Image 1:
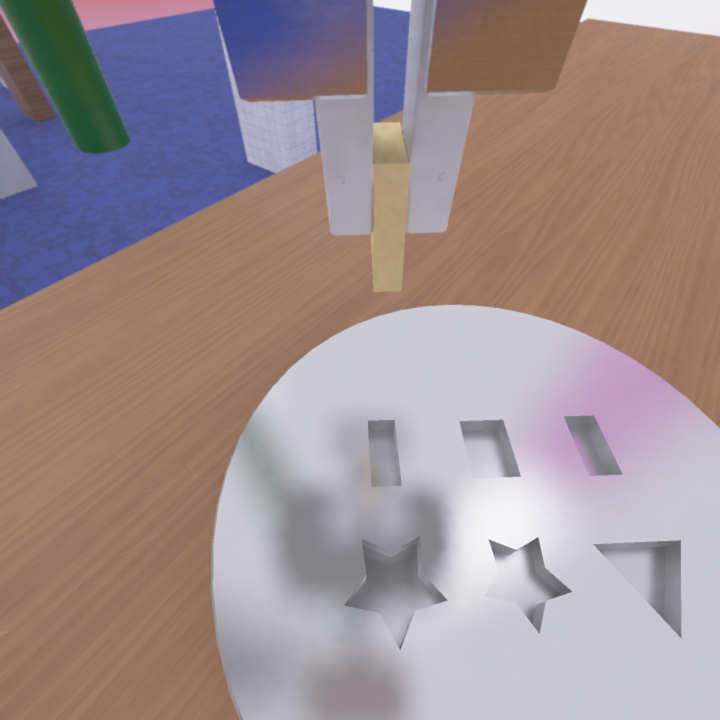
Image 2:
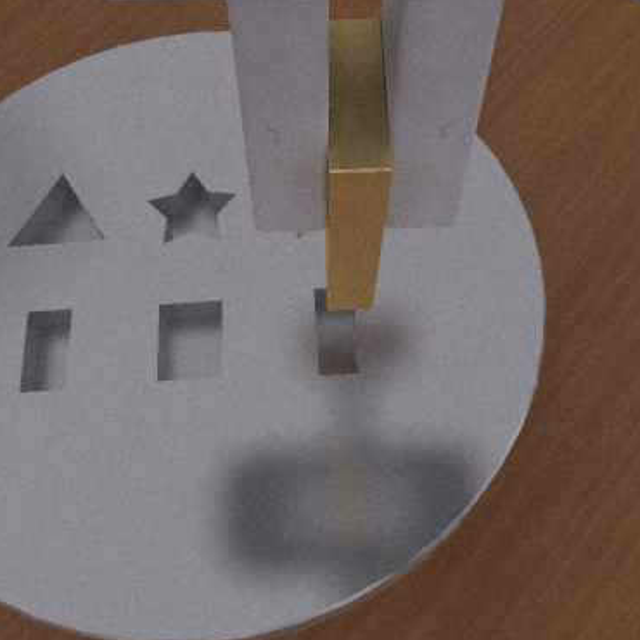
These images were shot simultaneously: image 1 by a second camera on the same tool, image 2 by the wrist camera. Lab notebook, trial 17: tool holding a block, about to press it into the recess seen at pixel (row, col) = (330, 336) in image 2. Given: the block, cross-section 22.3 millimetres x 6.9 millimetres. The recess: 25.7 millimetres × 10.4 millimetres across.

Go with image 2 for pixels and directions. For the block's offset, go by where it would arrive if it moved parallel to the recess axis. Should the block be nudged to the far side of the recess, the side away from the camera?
Yes
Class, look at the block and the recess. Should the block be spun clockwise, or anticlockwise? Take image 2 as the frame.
anticlockwise
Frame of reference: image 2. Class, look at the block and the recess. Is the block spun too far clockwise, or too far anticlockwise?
clockwise
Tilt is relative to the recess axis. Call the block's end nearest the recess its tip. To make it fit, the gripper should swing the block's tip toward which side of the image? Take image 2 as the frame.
Right
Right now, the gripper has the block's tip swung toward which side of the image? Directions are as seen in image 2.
Left
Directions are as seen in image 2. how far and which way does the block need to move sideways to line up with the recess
2.4 mm left
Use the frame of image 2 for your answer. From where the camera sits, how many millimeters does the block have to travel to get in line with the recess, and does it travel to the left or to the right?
2.4 mm, to the left
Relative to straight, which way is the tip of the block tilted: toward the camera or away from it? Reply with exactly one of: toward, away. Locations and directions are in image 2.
away
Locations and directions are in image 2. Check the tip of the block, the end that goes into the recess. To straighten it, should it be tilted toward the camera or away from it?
Toward the camera
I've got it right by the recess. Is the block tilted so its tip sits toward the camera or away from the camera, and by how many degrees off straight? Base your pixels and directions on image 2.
Tip away from the camera, 2°
